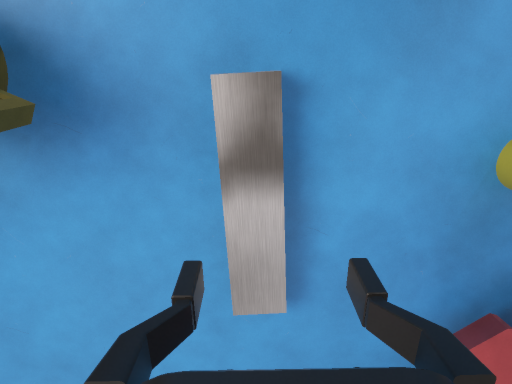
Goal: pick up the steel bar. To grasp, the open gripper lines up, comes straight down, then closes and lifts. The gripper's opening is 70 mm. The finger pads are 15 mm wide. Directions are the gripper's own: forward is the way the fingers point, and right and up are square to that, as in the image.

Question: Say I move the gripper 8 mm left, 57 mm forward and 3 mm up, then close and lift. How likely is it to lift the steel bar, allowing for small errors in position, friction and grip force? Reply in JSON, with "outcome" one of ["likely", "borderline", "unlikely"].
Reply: {"outcome": "borderline"}

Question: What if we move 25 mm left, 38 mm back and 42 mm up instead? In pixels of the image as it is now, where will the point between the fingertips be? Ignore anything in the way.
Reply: (209, 236)

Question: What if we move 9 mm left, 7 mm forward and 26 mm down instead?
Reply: (256, 308)
